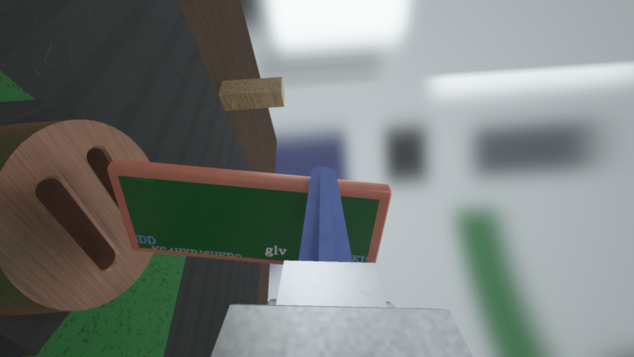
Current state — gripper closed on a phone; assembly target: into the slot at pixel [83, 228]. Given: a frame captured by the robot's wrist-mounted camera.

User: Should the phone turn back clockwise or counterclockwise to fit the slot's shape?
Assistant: counterclockwise
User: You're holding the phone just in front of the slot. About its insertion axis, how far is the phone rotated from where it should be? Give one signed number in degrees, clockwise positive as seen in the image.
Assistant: +9°
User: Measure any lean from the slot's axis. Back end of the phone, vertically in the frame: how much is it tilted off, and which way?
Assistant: 9°, down
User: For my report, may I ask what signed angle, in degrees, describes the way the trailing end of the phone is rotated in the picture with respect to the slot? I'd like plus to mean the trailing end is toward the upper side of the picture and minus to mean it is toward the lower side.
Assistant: -9°
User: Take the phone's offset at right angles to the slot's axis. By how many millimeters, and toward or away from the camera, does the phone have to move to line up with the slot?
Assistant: 10 mm toward the camera.
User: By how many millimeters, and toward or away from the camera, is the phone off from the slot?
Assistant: 10 mm away from the camera.
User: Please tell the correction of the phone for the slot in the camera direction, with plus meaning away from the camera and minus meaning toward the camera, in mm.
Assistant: -10 mm
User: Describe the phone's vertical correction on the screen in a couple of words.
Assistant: Move it down
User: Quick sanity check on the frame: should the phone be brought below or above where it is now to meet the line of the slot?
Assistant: Below
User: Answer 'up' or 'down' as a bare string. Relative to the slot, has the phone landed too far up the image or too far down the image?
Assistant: up
